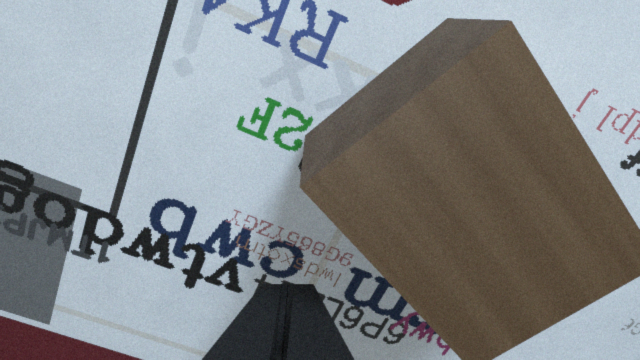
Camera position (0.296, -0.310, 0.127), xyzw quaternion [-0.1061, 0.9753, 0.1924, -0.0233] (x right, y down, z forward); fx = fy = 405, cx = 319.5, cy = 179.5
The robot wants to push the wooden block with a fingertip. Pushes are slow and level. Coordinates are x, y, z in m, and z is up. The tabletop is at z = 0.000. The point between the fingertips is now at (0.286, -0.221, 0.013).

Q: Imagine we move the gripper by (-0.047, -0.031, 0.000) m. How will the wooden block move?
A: It slides, and turns counterclockwise by about 35° (seen from above).
